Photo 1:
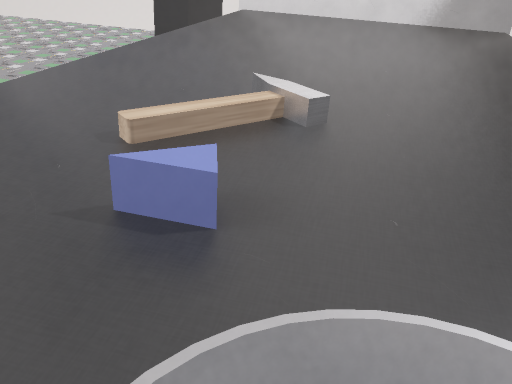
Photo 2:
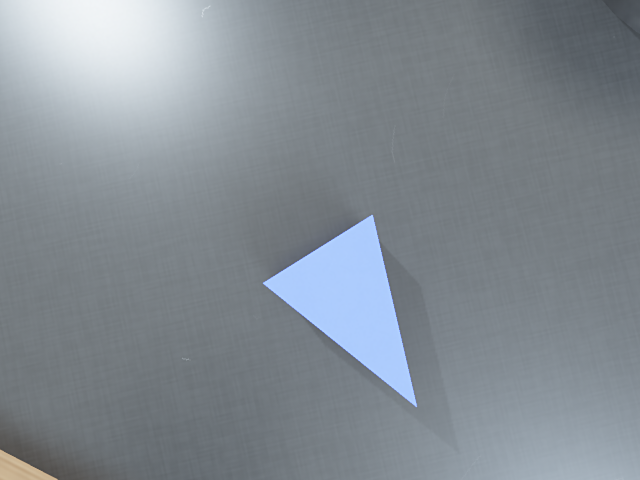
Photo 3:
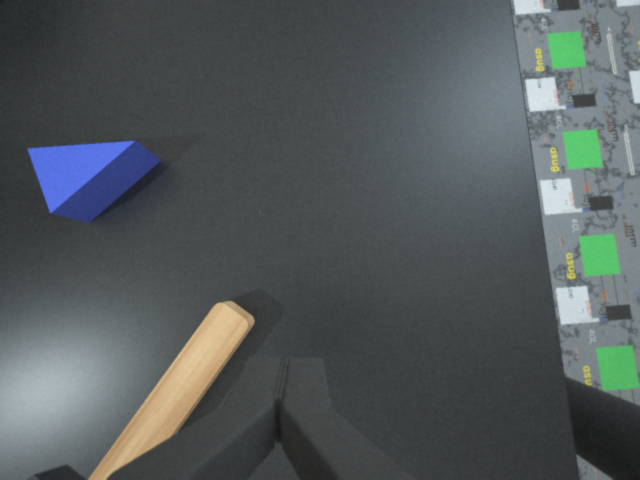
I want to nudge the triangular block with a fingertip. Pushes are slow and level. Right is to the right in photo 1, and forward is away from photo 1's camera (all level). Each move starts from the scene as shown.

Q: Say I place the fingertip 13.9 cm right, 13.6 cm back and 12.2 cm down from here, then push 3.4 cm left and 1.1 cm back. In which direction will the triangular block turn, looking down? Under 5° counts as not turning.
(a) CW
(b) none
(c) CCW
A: a

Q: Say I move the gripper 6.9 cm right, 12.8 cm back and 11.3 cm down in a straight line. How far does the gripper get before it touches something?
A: About 16.9 cm

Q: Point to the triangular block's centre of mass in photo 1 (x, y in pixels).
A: (181, 184)

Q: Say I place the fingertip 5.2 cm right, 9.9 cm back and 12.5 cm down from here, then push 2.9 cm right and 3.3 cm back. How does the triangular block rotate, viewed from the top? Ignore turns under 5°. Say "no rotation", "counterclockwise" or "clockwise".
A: counterclockwise
